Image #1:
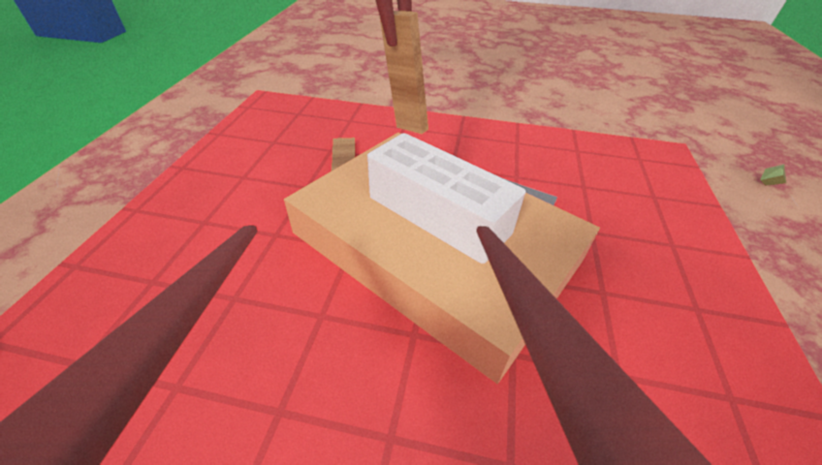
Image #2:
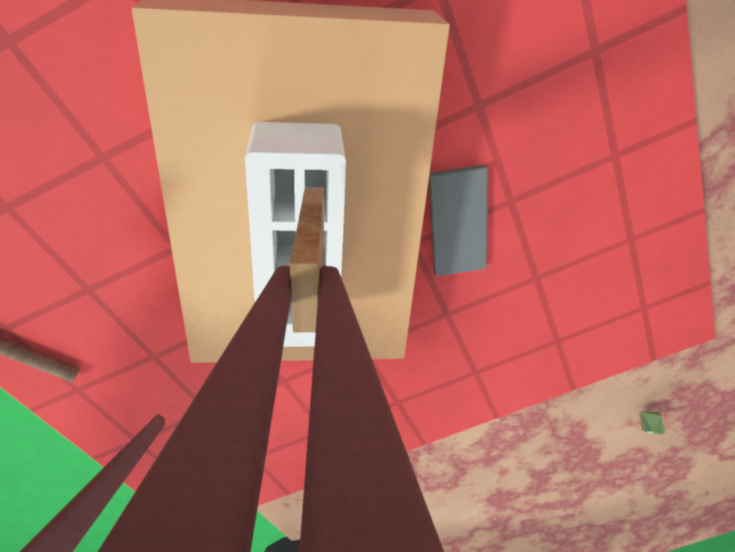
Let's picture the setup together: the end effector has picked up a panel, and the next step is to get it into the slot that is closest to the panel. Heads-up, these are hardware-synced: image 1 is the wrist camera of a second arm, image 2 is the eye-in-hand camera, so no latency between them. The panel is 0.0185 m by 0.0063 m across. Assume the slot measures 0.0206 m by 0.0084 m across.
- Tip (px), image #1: x=412, y=128
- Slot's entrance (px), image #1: x=413, y=148
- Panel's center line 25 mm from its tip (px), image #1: x=406, y=85
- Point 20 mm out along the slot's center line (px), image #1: x=414, y=118
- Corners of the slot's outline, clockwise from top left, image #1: x=395, y=145, x=404, y=139, x=431, y=152, x=422, y=158
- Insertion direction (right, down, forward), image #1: [-0.03, 0.71, 0.71]
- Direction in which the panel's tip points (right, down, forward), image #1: [0.12, 0.74, 0.66]
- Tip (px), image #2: x=314, y=214
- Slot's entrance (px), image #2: x=316, y=196
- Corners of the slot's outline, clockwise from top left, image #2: x=304, y=169, x=329, y=170, x=328, y=222, x=304, y=222
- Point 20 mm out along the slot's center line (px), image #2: x=317, y=224
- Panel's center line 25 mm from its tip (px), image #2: x=311, y=243
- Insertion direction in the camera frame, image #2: [-0.09, -0.57, 0.82]
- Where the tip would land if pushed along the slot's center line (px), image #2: x=314, y=195
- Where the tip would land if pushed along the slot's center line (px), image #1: x=411, y=149
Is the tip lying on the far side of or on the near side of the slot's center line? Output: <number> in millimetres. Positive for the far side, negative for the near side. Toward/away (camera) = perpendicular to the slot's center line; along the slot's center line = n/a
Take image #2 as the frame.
0
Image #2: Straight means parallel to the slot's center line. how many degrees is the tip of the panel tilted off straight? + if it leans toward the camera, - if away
-8.5°
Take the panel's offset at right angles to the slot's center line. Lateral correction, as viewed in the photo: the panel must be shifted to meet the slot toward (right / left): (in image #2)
Right
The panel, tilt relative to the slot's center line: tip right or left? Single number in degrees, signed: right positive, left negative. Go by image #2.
+2.8
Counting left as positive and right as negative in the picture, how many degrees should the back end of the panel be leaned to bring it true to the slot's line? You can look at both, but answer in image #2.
-2.8°
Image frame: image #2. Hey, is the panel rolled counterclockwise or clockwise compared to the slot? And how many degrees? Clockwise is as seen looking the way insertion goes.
Counterclockwise, 1.5°
